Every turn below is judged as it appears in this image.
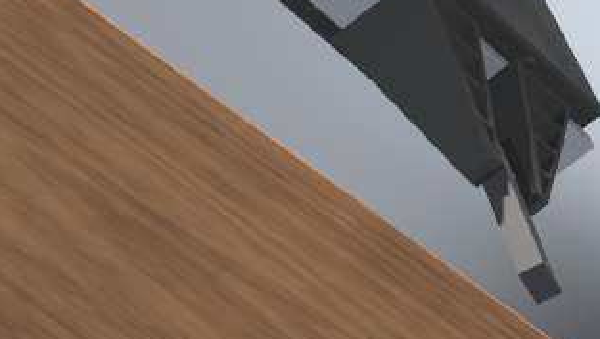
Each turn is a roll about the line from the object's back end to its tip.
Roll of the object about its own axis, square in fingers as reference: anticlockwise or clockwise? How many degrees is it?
13 degrees clockwise

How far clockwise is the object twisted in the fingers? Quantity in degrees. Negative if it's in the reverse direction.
+13
